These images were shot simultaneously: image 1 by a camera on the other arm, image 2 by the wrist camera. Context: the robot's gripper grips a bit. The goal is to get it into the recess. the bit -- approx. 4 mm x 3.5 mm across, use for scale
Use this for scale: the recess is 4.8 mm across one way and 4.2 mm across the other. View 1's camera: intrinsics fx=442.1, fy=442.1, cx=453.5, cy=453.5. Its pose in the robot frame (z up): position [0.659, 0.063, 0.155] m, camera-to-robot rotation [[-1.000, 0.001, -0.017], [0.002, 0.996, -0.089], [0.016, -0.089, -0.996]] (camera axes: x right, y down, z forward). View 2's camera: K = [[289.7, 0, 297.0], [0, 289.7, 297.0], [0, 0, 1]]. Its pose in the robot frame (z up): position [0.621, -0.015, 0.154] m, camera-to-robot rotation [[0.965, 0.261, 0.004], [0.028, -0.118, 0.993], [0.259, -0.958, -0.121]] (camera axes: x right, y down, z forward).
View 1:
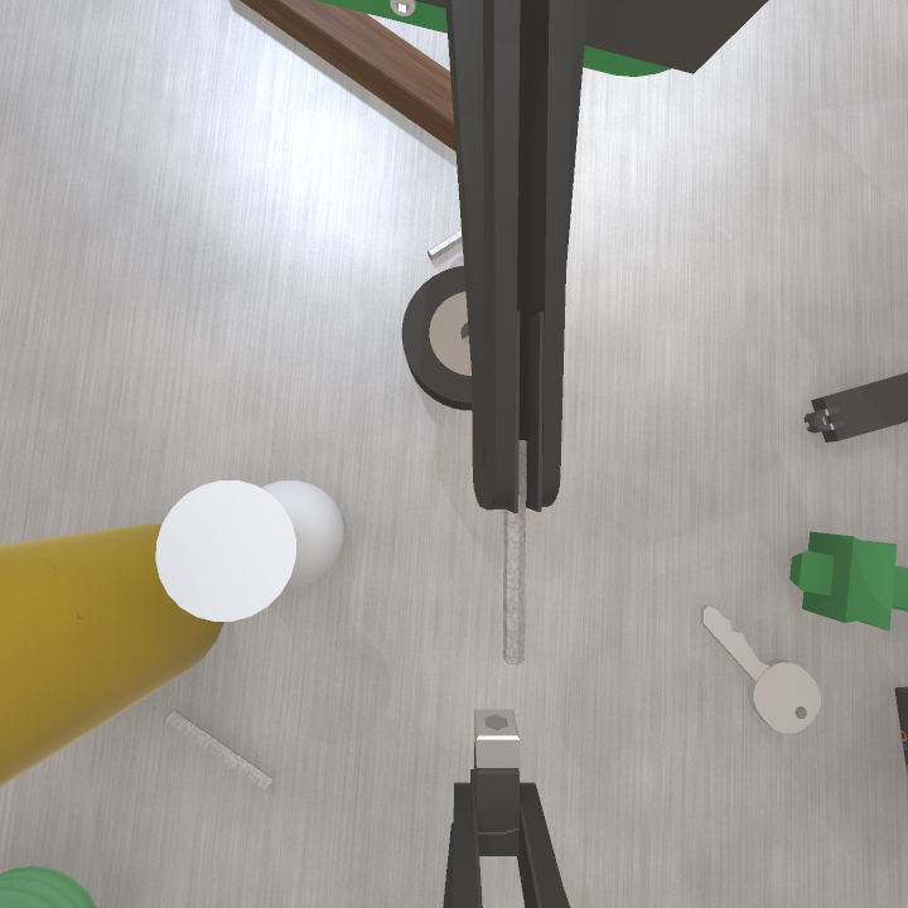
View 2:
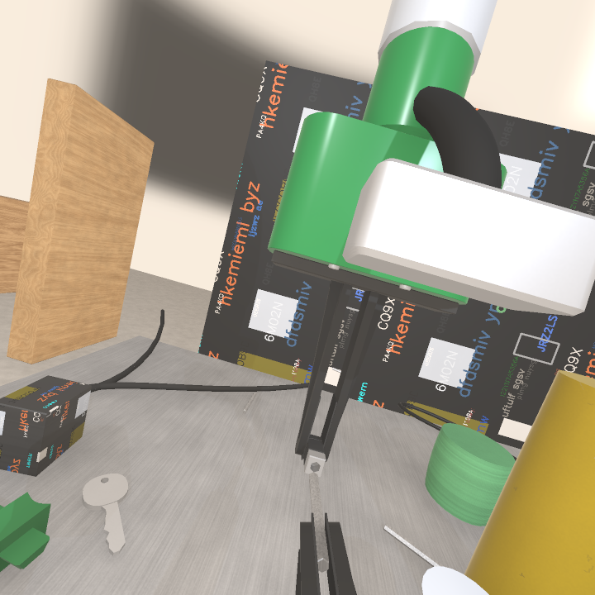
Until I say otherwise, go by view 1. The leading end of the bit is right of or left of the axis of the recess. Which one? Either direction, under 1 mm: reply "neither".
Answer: right
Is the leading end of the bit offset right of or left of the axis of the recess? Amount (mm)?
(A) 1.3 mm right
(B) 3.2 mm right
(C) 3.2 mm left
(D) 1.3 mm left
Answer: B
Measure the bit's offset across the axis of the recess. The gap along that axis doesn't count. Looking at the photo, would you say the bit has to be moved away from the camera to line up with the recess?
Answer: Yes
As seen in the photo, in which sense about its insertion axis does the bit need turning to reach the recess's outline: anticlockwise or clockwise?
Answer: clockwise
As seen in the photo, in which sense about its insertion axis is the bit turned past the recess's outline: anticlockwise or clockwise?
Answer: anticlockwise
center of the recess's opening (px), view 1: (496, 722)
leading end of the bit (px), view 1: (513, 660)
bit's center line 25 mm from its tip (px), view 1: (514, 524)
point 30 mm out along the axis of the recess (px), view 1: (496, 568)
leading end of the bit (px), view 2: (313, 476)
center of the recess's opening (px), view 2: (315, 467)
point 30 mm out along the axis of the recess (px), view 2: (321, 515)
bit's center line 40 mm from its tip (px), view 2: (322, 565)
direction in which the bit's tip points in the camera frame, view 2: [-0.01, 0.02, 1.00]
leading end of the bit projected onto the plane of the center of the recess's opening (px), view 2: (311, 458)
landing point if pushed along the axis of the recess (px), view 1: (513, 734)
